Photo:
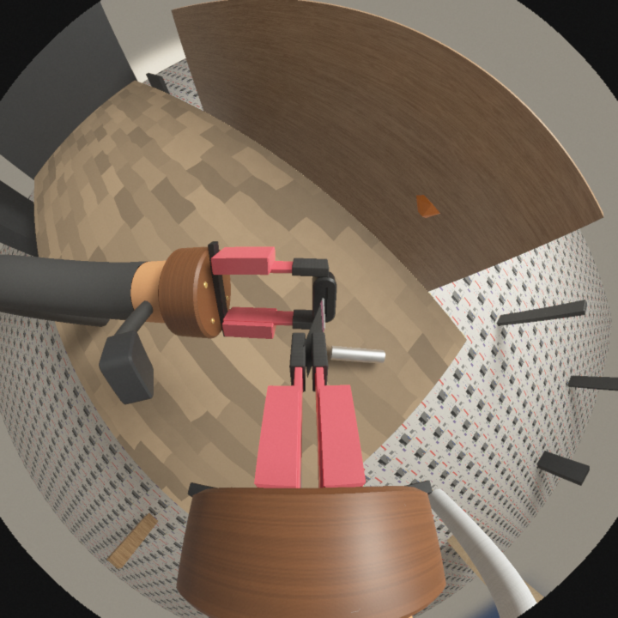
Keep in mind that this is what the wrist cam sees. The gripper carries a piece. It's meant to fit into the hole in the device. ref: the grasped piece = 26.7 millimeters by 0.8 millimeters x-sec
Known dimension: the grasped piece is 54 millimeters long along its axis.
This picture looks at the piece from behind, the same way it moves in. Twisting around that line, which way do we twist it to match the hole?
Clockwise.
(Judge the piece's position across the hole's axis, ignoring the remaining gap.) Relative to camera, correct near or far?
Near
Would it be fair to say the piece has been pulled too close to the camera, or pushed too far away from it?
pushed
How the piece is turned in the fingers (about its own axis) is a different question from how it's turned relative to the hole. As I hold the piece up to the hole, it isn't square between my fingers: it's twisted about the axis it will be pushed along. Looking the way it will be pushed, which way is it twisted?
Counterclockwise
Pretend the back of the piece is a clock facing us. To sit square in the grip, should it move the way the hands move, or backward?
It should move the way the hands move, 4°.
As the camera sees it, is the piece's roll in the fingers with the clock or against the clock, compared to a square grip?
against the clock
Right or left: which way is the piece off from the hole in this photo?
It's off to the left.
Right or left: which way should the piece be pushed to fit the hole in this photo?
It should be pushed to the right.
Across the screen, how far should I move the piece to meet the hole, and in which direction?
2.6 mm to the right
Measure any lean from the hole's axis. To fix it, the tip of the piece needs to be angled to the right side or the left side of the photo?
It needs to be angled to the left side.
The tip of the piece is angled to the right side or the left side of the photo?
It is angled to the right side.
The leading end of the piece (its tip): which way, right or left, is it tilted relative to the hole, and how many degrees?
Right, 15°
